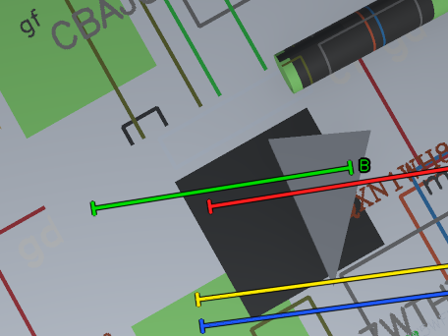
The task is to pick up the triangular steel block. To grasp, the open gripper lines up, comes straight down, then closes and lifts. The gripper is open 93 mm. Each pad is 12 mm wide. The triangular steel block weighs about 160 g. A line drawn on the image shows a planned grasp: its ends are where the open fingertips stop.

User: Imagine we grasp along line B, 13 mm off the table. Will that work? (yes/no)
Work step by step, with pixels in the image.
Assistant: Open fingertips: [93, 208] and [350, 167]
Way in: a finger hits the triangular steel block at [365, 151].
Answer: no
